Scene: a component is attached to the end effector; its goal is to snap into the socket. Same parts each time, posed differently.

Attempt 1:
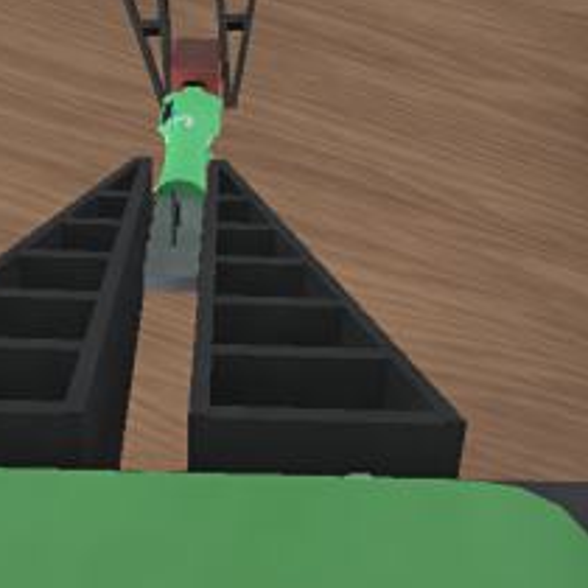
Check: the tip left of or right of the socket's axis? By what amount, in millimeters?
0.0 mm
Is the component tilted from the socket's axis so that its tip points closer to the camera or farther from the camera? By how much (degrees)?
0°
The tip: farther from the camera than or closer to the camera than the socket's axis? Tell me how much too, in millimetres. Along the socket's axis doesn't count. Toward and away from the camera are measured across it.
0.0 mm
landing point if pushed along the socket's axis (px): (194, 86)
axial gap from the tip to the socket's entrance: 1.8 mm

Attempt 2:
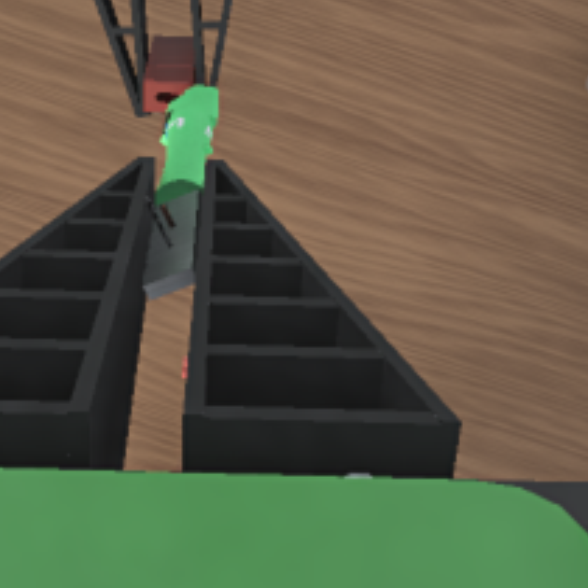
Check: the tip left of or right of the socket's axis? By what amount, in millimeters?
right, 5.0 mm
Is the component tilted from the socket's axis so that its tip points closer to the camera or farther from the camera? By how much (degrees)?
farther, 7°
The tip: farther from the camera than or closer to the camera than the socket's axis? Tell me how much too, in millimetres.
closer, 3.0 mm
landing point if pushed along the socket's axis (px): (194, 88)
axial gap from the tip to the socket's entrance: 0.7 mm

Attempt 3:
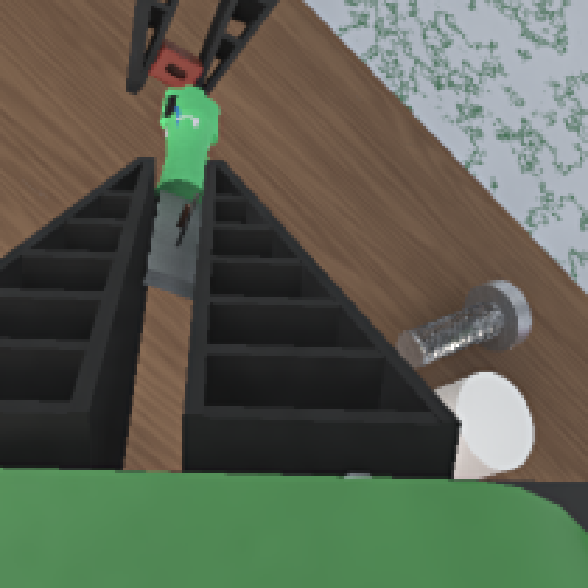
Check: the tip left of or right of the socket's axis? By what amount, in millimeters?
right, 3.1 mm
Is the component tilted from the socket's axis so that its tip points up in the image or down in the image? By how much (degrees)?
up, 10°
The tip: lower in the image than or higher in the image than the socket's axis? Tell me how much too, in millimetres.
lower, 1.3 mm
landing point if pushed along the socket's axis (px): (190, 77)
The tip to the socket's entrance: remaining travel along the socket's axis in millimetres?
Hard to tell when looking along the axis: probably 16 to 39 mm. A side view would settle it.

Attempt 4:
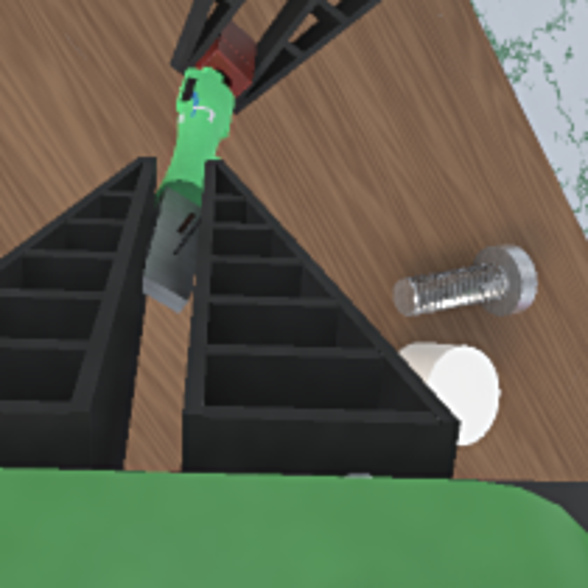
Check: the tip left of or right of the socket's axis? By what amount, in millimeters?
left, 2.0 mm
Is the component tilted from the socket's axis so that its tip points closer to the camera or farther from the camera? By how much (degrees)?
0°
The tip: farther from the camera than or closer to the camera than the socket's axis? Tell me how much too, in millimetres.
closer, 1.4 mm
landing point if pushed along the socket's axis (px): (214, 69)
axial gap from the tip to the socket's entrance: 1.8 mm

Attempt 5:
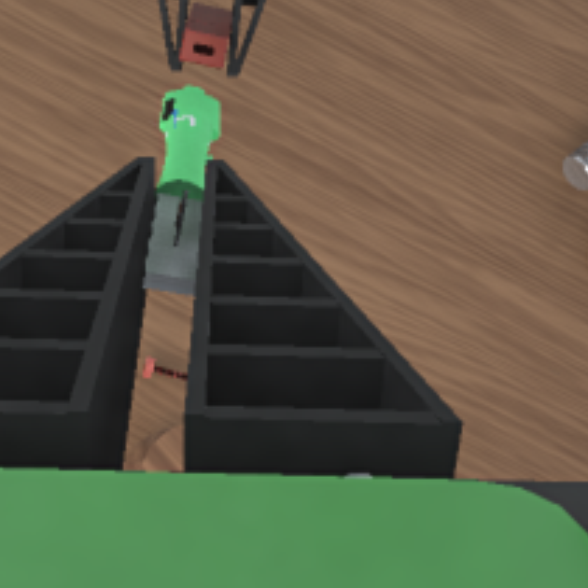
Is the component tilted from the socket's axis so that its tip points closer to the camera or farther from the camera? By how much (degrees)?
farther, 1°
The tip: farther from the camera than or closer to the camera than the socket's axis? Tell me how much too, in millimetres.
farther, 2.5 mm
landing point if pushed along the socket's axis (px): (201, 60)
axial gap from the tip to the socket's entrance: 19.8 mm

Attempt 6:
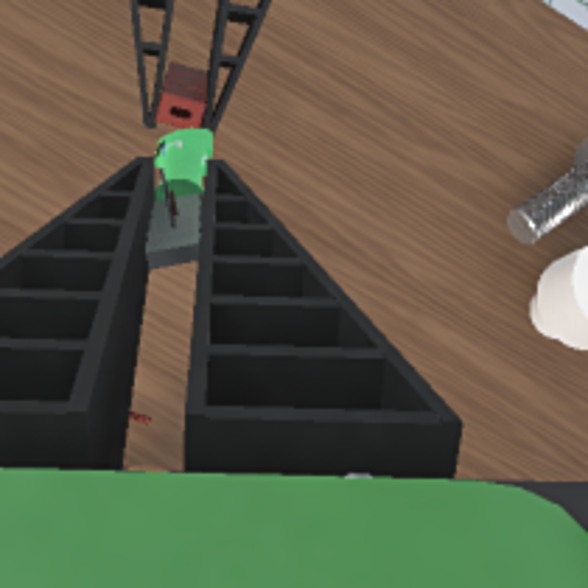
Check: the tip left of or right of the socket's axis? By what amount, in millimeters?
right, 1.6 mm
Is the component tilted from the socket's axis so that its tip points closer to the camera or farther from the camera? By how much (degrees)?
farther, 9°
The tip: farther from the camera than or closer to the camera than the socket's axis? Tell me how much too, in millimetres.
closer, 2.4 mm
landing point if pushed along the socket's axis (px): (189, 103)
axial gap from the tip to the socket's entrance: 17.8 mm

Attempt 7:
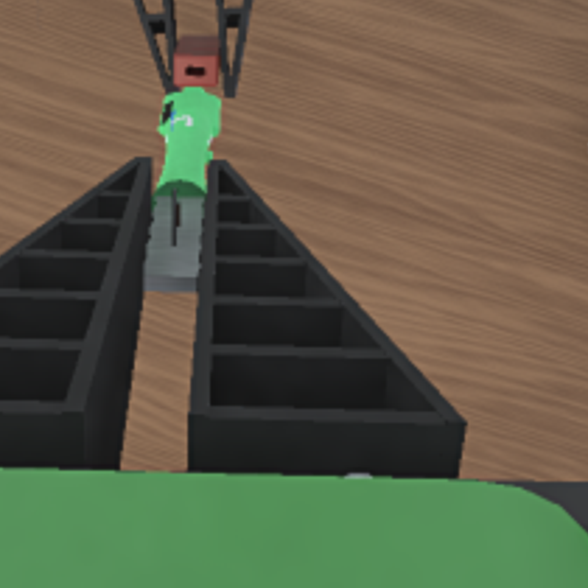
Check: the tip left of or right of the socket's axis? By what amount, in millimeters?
right, 1.3 mm
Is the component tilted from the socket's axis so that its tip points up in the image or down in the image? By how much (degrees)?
up, 4°
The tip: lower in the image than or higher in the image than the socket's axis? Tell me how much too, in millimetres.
higher, 1.8 mm
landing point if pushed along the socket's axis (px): (201, 63)
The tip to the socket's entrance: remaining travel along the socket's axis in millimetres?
Hard to tell when looking along the axis: probably 20 to 44 mm. A side view would settle it.

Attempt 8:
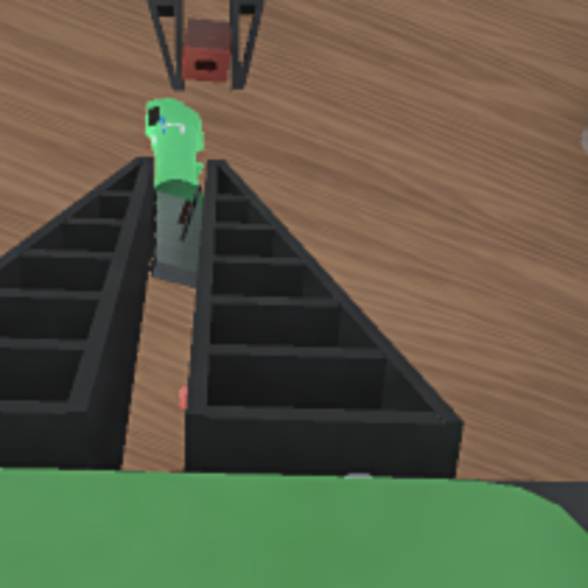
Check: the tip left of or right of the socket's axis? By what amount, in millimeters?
left, 5.5 mm
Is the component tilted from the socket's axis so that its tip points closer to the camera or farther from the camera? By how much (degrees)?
farther, 3°
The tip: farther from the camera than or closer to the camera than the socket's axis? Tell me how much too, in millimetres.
farther, 5.7 mm
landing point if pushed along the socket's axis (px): (175, 87)
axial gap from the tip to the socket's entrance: 9.5 mm
